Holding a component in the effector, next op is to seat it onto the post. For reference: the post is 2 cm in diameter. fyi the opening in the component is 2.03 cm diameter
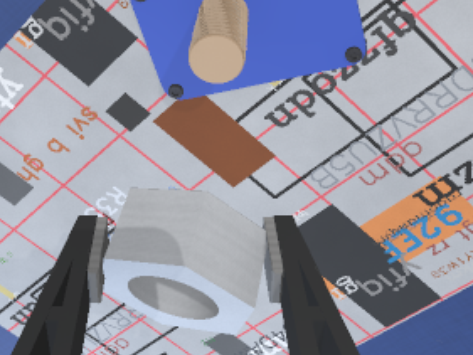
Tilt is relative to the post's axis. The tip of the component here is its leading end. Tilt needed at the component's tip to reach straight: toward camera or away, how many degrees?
Away, 20°
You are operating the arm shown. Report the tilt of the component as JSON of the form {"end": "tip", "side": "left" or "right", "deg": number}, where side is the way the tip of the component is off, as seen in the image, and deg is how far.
{"end": "tip", "side": "right", "deg": 7}
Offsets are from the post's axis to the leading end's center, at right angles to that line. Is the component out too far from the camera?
Yes
